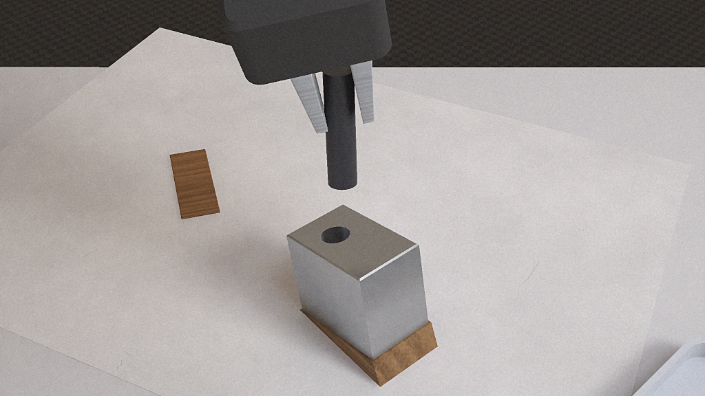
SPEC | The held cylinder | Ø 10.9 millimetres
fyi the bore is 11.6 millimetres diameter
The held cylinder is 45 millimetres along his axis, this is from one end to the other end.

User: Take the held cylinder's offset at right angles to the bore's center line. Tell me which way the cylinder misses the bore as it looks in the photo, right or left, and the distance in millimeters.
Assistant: Right, 6 millimeters
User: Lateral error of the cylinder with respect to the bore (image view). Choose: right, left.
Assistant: Right
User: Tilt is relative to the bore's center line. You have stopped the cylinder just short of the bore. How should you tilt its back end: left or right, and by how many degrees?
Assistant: Left, 6°
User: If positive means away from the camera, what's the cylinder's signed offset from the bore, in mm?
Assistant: -3 mm
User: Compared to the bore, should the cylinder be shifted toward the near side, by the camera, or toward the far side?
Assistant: Toward the far side, 3 mm.
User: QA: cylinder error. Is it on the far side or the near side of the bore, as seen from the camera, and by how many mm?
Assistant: Near side, 3 mm
